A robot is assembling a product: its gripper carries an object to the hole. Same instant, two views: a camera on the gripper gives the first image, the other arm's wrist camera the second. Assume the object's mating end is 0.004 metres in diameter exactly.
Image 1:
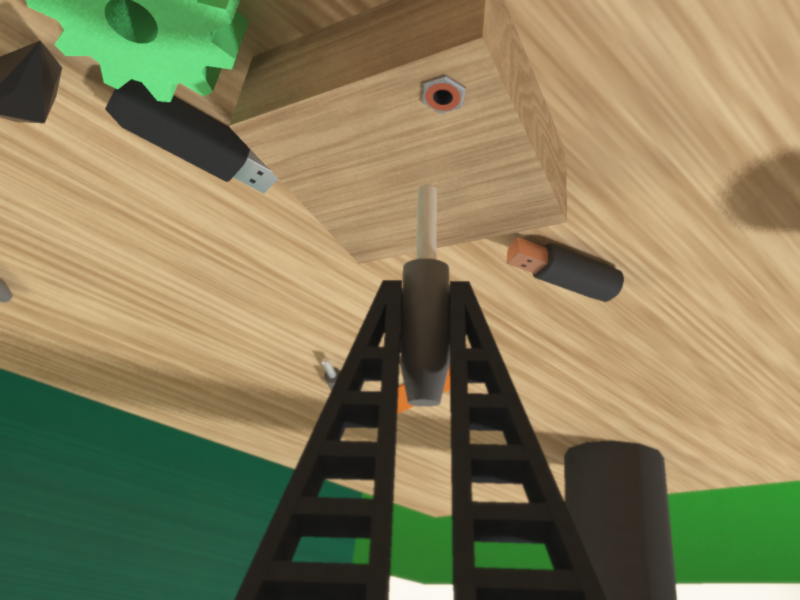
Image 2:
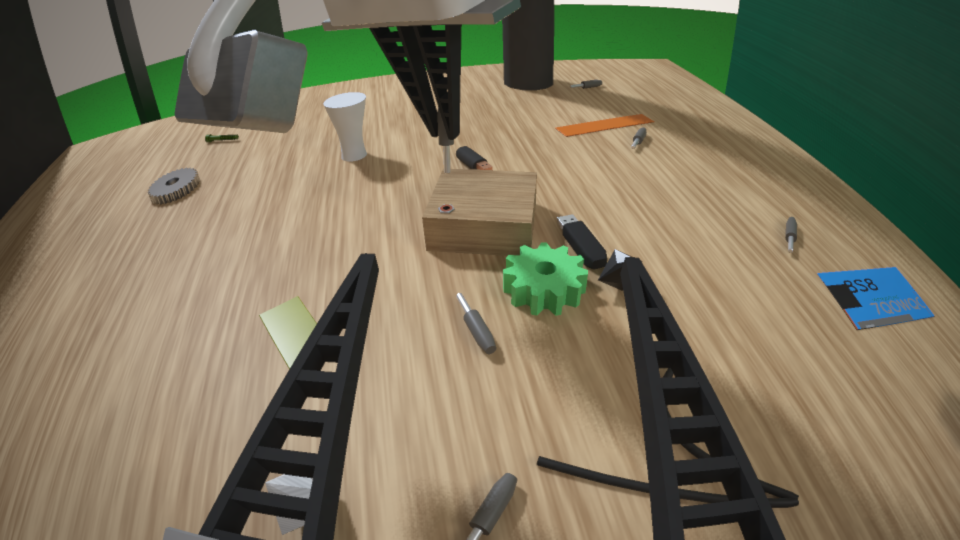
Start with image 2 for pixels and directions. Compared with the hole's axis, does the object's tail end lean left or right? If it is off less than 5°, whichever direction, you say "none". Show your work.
Leading end at (447, 172)
20 mm back along its center line: (446, 140)
If it were straight, that would be at (445, 142)
The difference has a component of 1.3 px right
At about 1.73 px/mm, that's 1.3 / 1.73 = 0.8 mm
Its tail end leans asin(0.8 / 20) = 2° that way, so its leading end points left
Answer: none
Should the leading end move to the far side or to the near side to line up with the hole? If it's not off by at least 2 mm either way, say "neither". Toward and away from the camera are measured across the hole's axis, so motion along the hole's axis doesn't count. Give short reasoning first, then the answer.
Image 2: leading end at (447, 172), hole at (446, 208)
Image 1: leading end at (427, 187), hole at (442, 97)
Let g be the gap along the axis, d the offset away from image 2's camera, and s the offset to the right in image 2
s ≈ 2.4 mm
In image 2 it looks 20.9 mm out along the axis: 0.85 g + 0.53 d = 20.9
In image 1 it looks -1.0 mm across the axis (right is positive): 0.69 d - 0.73 s = -1.0
Solving: g = 23.9 mm, d = 1.1 mm
Answer: neither
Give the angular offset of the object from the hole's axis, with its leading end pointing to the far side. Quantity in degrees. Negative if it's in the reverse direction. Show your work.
If it were straight, the object would be seen about 62° from end-on
It's seen about 72° from end-on
Its tail end leans 72 - 62 = 10° to the far side, so its leading end points to the near side
Answer: -10
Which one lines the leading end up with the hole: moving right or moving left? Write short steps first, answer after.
Leading end at (447, 172), hole at (446, 208)
Gap along the axis ≈ 24.0 mm
Pushed straight in, it lands at (450, 206)
Its miss has a component of 3.9 px right
Scale that way ≈ 1.61 px/mm
Offset = 3.9 / 1.61 = 2.4 mm
Answer: left
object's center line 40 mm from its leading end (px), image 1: (424, 378)
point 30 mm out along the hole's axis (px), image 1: (430, 203)
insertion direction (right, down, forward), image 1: [0.12, -0.86, 0.50]
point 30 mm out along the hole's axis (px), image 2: (442, 165)
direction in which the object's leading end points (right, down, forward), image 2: [0.01, 0.87, 0.49]
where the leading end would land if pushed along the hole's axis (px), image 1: (437, 105)
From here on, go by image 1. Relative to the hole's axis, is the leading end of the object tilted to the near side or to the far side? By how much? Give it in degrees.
near side, 9°
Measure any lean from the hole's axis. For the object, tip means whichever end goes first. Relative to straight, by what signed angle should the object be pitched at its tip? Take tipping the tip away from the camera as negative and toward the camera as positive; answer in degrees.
-9°
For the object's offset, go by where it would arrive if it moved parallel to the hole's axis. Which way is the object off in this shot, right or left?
It's off to the left.
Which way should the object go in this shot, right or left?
It should go right.
